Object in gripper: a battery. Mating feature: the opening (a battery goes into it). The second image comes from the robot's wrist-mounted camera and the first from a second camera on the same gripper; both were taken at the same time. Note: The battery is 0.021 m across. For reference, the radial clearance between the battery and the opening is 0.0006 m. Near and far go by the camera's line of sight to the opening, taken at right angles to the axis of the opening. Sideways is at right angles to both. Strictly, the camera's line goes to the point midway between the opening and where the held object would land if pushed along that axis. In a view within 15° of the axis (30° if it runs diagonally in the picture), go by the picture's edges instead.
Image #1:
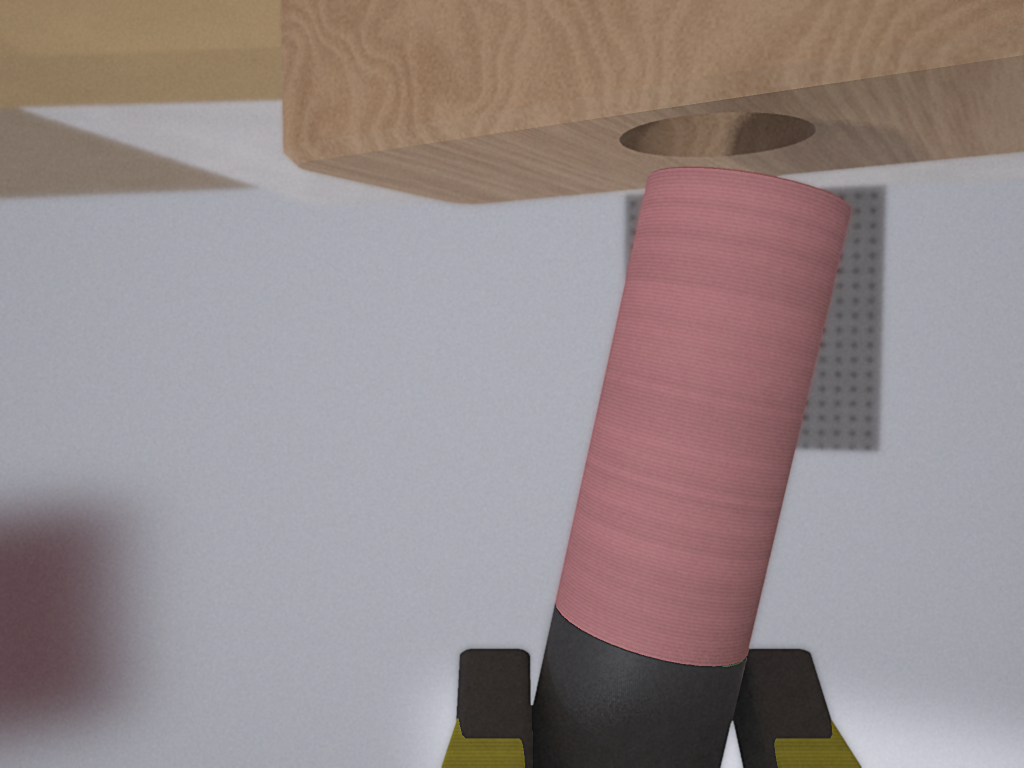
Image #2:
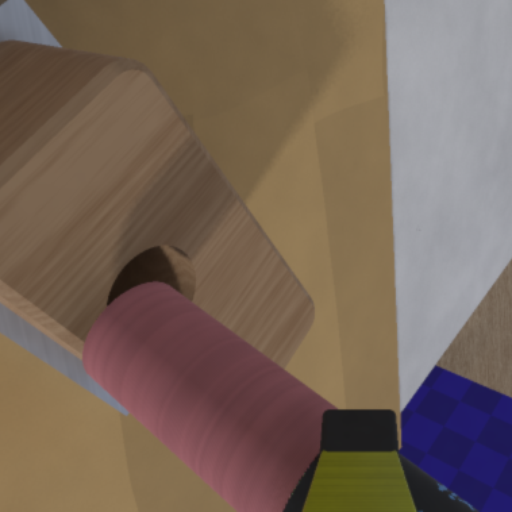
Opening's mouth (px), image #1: [715, 137]
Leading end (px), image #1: [747, 192]
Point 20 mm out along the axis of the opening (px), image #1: [712, 308]
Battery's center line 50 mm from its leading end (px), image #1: [643, 649]
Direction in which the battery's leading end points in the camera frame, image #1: [0.21, -0.98, -0.06]
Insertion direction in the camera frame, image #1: [0.00, -1.00, -0.06]
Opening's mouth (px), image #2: [154, 296]
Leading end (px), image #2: [132, 330]
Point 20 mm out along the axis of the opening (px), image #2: [218, 328]
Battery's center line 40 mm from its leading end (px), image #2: [288, 457]
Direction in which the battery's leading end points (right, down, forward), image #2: [-0.79, -0.40, 0.46]
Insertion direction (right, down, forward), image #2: [-0.81, -0.21, 0.55]
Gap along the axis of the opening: 8.2 mm
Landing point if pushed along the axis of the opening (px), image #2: [107, 316]
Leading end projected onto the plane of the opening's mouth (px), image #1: [748, 112]

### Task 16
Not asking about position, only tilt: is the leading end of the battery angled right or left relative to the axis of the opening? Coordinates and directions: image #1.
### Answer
Right

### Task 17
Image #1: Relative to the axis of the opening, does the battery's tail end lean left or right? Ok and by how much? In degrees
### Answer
Left, 12 degrees

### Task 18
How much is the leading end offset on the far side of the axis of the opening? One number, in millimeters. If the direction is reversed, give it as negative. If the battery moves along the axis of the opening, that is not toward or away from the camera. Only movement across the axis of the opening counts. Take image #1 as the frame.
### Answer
-10.3

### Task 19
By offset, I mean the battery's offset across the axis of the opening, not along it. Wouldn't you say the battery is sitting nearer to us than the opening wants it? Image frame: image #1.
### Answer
Yes

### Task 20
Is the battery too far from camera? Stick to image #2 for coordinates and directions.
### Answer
No

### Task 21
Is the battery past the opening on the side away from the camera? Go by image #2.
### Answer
No
